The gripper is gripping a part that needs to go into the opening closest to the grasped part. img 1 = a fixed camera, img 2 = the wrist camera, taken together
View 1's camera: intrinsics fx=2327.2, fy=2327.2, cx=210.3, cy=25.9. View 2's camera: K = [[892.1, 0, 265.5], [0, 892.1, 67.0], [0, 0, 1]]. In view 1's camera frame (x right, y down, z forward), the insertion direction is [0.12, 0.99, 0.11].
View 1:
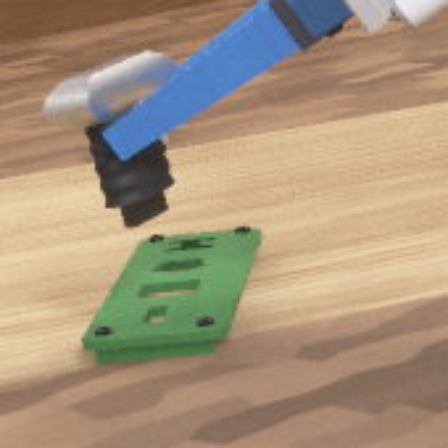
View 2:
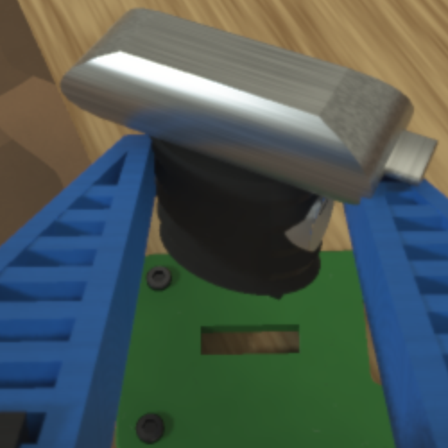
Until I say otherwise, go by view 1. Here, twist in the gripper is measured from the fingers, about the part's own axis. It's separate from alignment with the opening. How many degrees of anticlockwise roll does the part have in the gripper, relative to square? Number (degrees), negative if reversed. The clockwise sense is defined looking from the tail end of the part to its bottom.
-27
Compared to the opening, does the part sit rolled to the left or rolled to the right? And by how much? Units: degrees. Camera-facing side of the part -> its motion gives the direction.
27 degrees left
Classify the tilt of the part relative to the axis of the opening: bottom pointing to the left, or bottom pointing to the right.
right
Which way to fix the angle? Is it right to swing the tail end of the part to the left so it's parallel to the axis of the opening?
no
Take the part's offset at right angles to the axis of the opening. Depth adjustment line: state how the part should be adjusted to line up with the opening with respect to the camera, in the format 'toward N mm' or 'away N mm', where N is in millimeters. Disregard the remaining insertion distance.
away 1.7 mm
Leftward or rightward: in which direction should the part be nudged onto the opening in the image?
Leftward
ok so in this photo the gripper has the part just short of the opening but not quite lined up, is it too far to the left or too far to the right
too far to the right
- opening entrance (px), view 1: (155, 314)
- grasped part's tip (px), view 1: (147, 219)
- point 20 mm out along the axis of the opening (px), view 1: (146, 238)
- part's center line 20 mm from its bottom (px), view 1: (126, 144)
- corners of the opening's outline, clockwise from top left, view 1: (149, 307), (169, 305), (161, 321), (141, 322)
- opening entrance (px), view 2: (250, 339)
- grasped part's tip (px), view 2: (239, 273)
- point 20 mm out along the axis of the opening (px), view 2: (250, 283)
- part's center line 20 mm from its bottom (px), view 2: (236, 181)
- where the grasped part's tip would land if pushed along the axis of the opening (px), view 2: (240, 345)
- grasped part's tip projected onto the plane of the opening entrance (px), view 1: (159, 315)
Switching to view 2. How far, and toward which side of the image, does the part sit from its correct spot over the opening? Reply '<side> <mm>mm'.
left 1.6mm
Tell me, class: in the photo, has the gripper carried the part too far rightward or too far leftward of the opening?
It has carried it too far leftward.
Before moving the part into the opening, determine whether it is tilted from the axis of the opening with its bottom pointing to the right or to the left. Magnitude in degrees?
0 degrees
